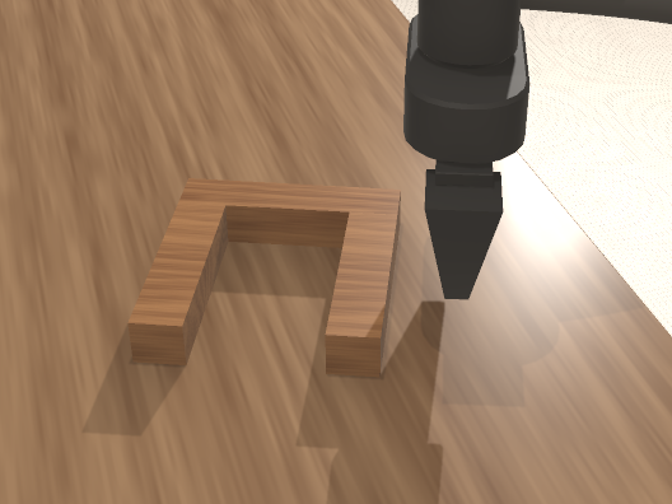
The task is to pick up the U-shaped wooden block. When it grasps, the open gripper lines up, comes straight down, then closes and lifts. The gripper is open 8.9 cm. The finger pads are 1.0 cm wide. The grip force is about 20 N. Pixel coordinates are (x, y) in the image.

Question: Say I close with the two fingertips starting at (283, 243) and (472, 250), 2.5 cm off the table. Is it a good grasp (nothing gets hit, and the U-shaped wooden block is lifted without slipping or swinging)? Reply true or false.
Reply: false
